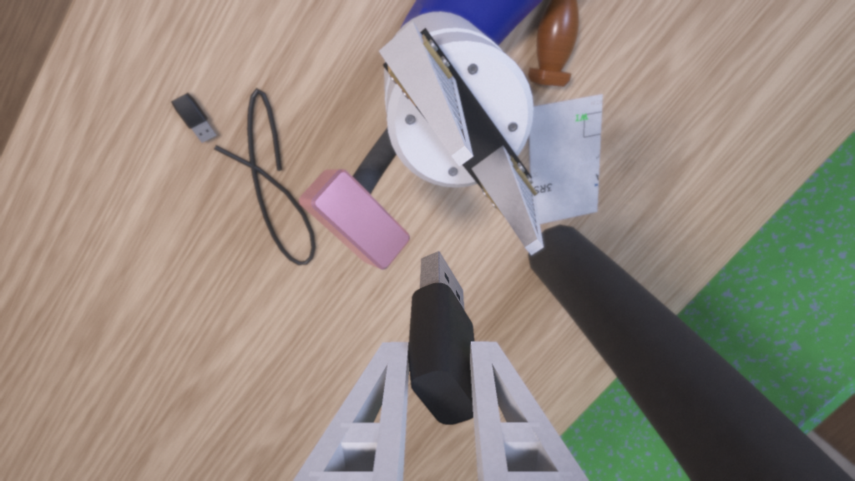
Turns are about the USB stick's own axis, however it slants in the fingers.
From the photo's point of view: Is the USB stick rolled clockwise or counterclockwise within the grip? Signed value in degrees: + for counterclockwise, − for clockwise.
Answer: 26.5
